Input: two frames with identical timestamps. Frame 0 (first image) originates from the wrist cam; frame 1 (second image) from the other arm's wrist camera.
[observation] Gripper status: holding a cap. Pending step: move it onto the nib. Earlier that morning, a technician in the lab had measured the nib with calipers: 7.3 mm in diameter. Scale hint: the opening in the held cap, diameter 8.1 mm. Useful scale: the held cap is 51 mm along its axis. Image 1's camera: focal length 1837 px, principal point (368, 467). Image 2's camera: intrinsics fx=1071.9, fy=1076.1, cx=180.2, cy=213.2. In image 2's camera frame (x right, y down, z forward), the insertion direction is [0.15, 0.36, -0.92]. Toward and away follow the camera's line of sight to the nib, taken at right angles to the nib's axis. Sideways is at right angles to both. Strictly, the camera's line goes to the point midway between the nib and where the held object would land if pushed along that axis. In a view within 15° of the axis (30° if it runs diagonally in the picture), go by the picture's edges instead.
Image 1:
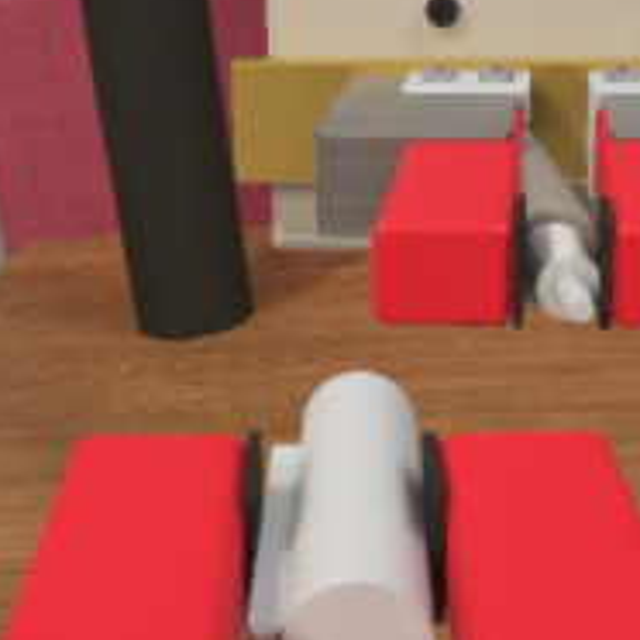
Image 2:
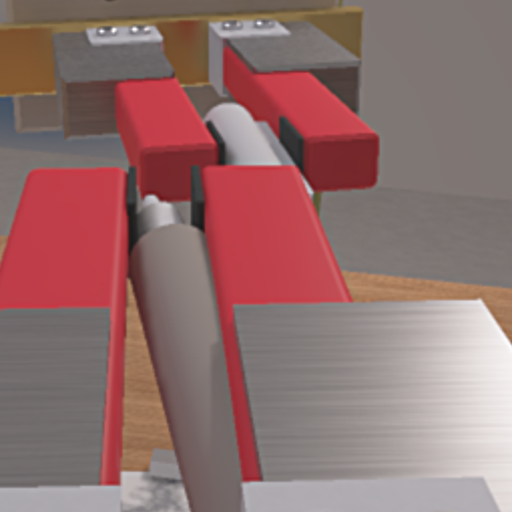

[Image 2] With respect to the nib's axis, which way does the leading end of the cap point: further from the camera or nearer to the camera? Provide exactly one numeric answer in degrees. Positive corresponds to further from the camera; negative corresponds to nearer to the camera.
0
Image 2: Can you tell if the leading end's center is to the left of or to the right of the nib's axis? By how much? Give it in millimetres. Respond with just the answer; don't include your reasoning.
Right, 15.6 mm
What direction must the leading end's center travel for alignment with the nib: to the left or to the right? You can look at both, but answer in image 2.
Left
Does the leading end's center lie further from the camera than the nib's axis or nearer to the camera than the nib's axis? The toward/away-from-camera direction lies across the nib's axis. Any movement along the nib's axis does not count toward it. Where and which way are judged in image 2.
Further
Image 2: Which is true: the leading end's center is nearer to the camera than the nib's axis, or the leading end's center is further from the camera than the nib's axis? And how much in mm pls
Further, 17.0 mm
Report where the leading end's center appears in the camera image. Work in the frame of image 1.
(359, 425)
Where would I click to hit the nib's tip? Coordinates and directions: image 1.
(581, 310)
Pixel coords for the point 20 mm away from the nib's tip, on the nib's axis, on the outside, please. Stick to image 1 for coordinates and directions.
(614, 371)
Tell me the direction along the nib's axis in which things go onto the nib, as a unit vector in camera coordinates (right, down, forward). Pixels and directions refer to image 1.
[-0.03, -0.34, 0.94]
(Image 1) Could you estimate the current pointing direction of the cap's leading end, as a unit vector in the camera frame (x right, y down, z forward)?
[0.00, -0.32, 0.95]
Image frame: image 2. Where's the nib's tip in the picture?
(150, 202)
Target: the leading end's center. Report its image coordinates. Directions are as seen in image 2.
(283, 229)
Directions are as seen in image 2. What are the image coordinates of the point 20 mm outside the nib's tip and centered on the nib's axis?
(134, 158)
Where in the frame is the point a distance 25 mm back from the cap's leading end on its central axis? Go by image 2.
(252, 173)
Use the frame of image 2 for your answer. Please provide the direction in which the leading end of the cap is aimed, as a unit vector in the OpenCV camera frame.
[0.13, 0.38, -0.92]
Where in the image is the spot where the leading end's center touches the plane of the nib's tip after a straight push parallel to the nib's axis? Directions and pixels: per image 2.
(294, 248)
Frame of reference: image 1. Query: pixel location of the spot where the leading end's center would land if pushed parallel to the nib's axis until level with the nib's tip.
(357, 401)
